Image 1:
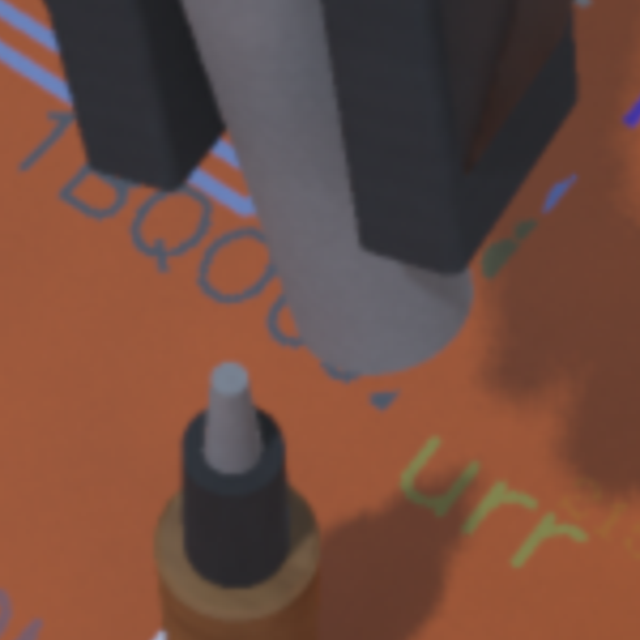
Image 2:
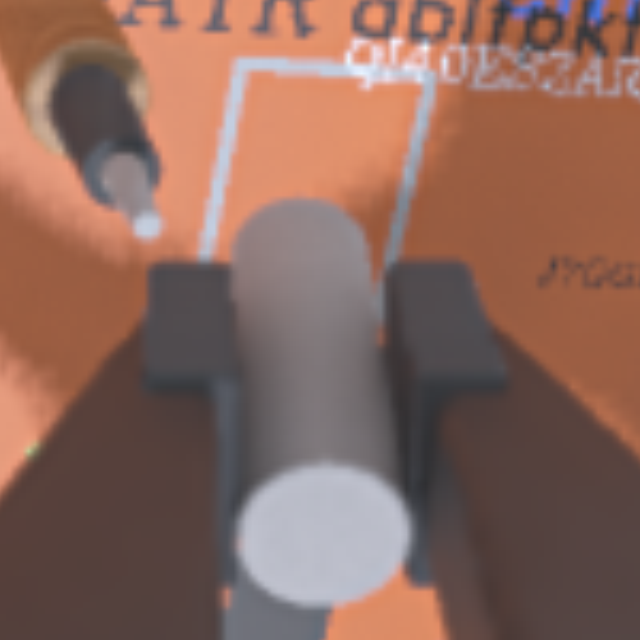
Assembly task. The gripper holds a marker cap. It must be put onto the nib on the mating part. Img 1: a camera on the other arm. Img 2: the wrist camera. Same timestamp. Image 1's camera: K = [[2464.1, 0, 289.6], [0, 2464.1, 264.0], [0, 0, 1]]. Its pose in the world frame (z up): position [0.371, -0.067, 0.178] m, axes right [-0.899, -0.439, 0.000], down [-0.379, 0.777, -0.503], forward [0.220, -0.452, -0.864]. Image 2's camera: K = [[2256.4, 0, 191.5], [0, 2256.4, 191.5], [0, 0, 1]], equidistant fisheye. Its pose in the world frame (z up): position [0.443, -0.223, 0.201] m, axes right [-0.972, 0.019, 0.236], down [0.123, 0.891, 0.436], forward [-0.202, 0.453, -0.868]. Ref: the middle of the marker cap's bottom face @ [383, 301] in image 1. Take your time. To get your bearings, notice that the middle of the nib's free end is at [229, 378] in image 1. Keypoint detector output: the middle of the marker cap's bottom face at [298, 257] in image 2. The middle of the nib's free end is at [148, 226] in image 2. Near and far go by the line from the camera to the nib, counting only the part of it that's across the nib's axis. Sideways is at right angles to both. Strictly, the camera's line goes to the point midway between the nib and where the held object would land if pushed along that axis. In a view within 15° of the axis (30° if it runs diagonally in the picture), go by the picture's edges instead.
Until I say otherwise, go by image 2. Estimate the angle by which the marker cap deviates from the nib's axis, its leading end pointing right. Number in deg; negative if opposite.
12
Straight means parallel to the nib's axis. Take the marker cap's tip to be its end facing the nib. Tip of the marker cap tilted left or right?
Right
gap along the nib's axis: 13.6 mm
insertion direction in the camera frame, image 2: [-0.24, -0.44, 0.87]
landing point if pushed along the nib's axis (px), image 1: [376, 402]
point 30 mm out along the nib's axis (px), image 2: [236, 407]
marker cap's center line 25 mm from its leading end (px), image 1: [302, 29]
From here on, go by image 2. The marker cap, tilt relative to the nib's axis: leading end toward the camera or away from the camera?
away
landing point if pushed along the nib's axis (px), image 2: [255, 184]
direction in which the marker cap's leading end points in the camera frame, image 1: [0.20, 0.60, 0.78]
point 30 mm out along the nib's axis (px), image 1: [218, 130]
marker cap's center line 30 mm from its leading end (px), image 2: [316, 455]
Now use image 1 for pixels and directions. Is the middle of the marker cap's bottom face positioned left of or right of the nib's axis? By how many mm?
right, 9.8 mm
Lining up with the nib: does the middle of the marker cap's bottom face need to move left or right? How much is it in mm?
left, 9.8 mm
